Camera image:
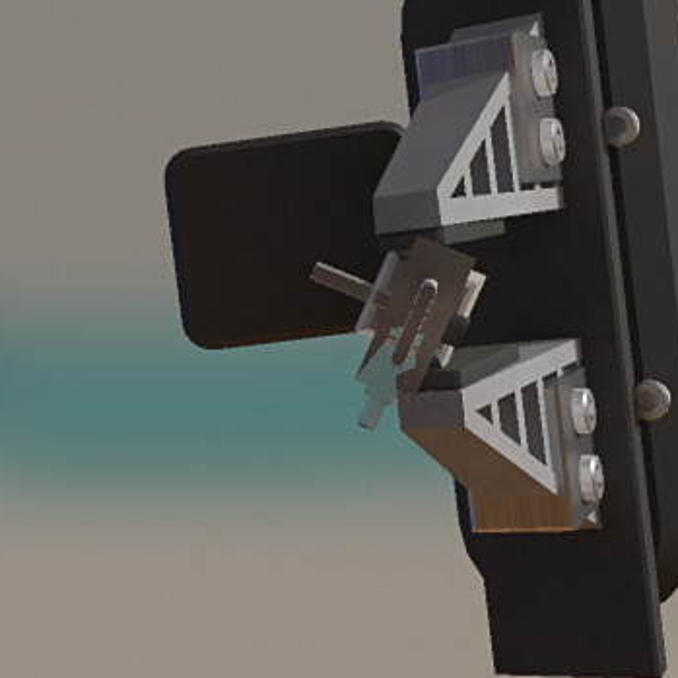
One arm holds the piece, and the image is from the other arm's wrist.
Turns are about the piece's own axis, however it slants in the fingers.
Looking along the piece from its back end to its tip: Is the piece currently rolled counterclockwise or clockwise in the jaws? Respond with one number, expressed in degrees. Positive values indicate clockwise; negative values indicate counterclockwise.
-30

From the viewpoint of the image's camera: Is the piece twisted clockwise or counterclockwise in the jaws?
clockwise

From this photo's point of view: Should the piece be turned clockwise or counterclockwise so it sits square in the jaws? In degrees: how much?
counterclockwise, 30°

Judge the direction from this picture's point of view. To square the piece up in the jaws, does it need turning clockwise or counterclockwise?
counterclockwise
